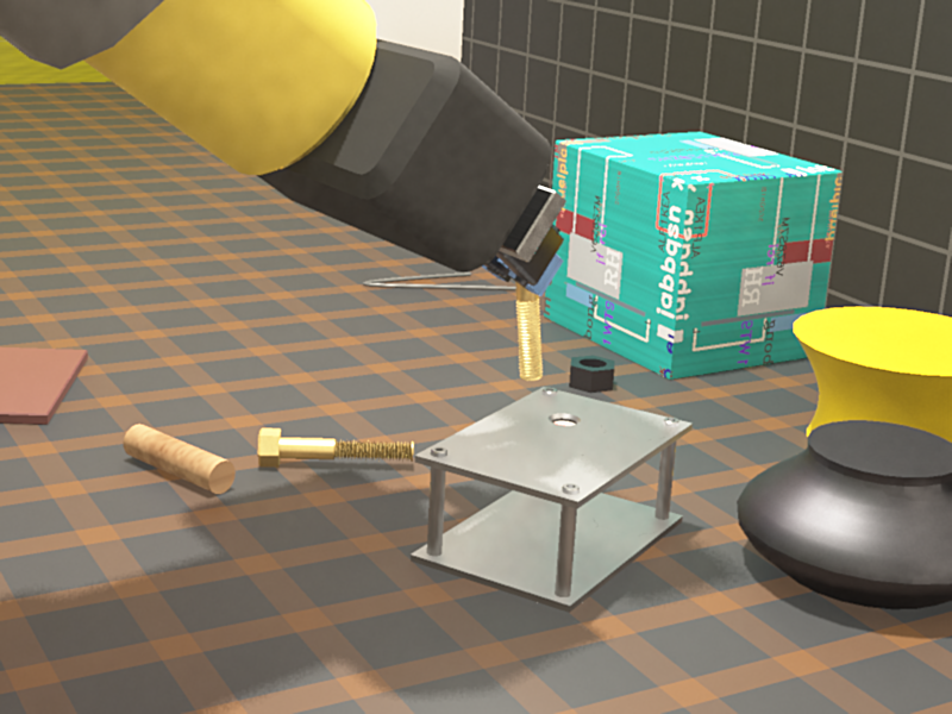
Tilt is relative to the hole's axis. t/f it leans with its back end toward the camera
true
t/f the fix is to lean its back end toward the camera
false
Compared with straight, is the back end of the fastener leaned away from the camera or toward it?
Toward the camera
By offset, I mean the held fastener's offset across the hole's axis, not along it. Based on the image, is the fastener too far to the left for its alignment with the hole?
Yes
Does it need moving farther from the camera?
No.
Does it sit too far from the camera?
Yes.
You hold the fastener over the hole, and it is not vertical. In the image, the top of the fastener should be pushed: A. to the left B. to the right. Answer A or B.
B
